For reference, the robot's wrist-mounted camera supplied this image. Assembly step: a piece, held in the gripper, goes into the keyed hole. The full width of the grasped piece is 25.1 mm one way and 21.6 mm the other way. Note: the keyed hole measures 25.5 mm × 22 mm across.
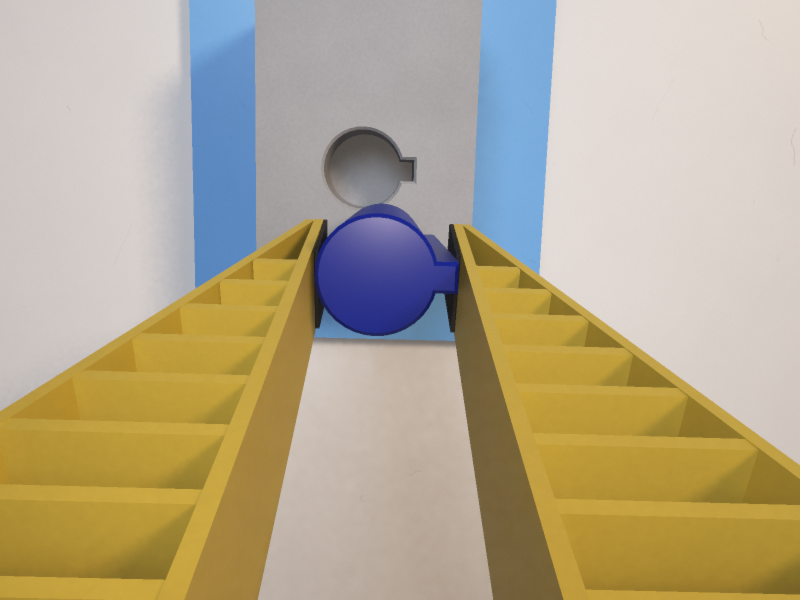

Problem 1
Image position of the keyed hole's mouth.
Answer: (362, 169)

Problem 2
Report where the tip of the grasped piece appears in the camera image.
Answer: (381, 243)

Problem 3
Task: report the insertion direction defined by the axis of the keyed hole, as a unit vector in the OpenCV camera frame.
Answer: [-0.02, -0.17, 0.99]

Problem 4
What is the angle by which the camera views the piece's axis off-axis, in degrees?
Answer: 5

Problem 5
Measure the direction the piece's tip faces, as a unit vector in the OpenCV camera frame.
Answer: [-0.02, -0.17, 0.99]

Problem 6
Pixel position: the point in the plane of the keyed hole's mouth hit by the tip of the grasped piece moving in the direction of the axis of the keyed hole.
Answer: (381, 240)

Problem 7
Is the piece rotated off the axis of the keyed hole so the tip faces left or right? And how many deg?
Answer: 0°

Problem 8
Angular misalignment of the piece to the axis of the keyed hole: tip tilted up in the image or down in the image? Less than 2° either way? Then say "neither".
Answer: neither

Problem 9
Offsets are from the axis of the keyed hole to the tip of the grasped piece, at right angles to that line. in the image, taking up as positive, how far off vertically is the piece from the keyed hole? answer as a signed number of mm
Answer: -20.2 mm

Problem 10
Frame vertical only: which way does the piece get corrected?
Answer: Toward the top
